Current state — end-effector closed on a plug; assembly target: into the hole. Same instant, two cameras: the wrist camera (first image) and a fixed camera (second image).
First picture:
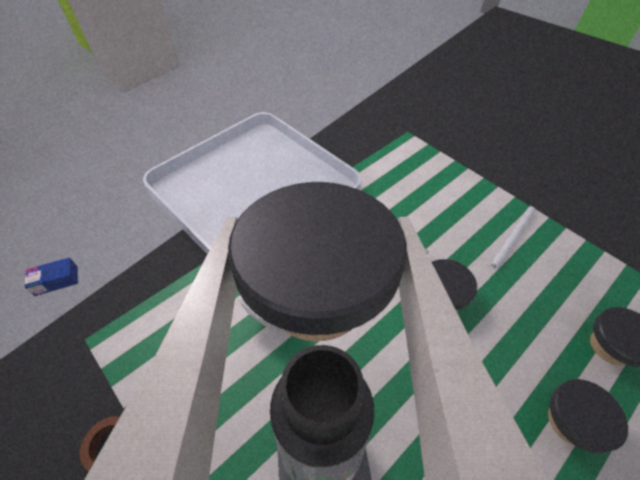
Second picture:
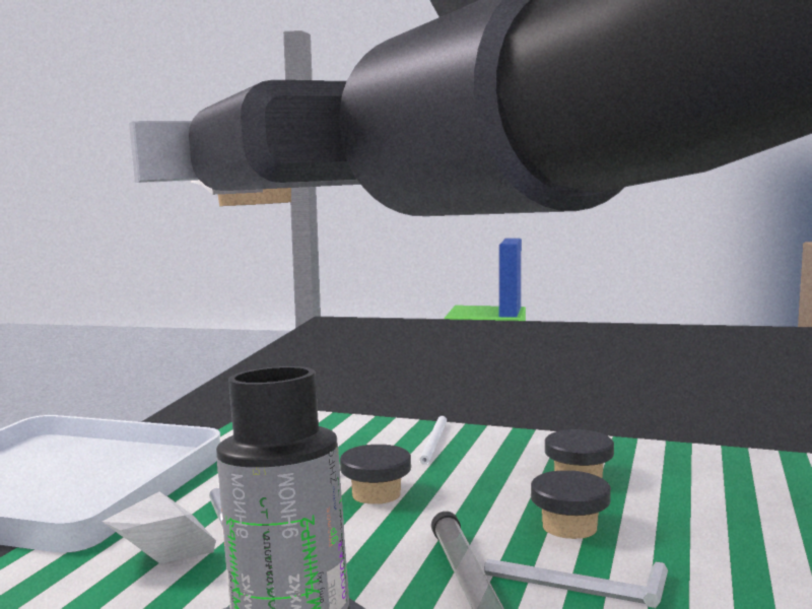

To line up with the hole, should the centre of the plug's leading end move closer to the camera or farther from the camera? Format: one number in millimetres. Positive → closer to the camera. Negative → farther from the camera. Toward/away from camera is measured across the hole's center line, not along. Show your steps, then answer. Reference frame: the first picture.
The first picture: leading end at (317, 294), hole at (322, 383)
The second picture: leading end at (255, 204), hole at (271, 374)
Let g be the gap along the axis, d the offset away from the first picture's camera, and s the offset to the right in the first picture
s ≈ -1.7 mm
In the first picture it looks 23.8 mm out along the axis: 0.36 g + 0.93 d + 0.01 s = 23.8
In the second picture it looks 69.3 mm out along the axis: 0.98 g + 0.18 d + 0.06 s = 69.3
Solving: g = 71.2 mm, d = -1.9 mm
Final answer: -1.9

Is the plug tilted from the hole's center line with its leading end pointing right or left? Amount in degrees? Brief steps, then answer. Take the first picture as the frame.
Leading end at (317, 294)
20 mm back along its center line: (317, 249)
If it were straight, that would be at (317, 249)
The difference has a component of 0.4 px right
At about 4.06 px/mm, that's 0.4 / 4.06 = 0.1 mm
Its back end leans asin(0.1 / 20) = 0° that way
Final answer: 0 degrees
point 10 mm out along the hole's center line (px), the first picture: (322, 374)
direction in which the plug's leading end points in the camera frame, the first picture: [0.00, 0.66, 0.75]
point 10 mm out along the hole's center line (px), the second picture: (270, 351)
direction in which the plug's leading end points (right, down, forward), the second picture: [0.06, 0.99, 0.11]
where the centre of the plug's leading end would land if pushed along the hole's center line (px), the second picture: (269, 376)
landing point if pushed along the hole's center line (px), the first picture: (318, 387)
